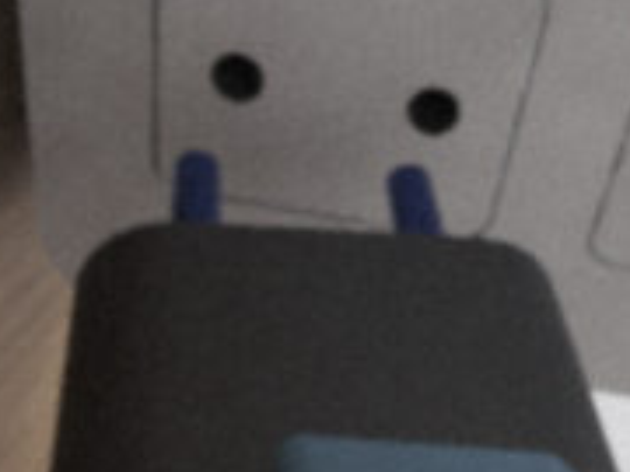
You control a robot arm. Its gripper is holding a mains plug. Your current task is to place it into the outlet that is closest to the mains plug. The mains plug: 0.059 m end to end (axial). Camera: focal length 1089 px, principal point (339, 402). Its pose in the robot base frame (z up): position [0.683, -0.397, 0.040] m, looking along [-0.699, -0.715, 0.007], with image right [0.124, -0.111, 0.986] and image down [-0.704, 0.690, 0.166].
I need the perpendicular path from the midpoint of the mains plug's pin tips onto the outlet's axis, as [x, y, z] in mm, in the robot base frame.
[2.2, 0.0, 1.3]
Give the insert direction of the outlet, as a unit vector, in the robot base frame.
[0.00, -1.00, 0.00]
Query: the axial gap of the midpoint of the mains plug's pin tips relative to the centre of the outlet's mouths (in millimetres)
11.0
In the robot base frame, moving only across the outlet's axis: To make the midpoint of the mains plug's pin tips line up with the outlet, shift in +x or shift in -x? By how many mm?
2.2 mm +x
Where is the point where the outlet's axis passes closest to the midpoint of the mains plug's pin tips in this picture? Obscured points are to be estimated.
(321, 156)
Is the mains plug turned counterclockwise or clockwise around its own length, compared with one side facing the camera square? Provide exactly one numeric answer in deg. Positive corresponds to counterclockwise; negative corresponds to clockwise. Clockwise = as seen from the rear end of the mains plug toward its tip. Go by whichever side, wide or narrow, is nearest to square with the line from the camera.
-11
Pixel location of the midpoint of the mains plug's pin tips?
(304, 174)
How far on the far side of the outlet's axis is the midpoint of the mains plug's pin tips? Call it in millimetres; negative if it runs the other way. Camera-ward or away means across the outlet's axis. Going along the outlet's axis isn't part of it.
2.3
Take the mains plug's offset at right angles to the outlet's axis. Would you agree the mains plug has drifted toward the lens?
No
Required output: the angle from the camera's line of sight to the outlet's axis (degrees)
29
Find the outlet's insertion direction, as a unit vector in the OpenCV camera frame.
[0.11, -0.69, 0.71]
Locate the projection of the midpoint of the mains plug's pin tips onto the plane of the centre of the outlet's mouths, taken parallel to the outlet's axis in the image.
(319, 113)
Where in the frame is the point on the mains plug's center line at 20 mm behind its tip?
(320, 319)
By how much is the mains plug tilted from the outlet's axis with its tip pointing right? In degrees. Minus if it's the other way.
-11
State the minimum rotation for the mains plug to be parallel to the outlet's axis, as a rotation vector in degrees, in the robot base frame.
[-11, 0, 1]
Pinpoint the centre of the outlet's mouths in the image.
(335, 95)
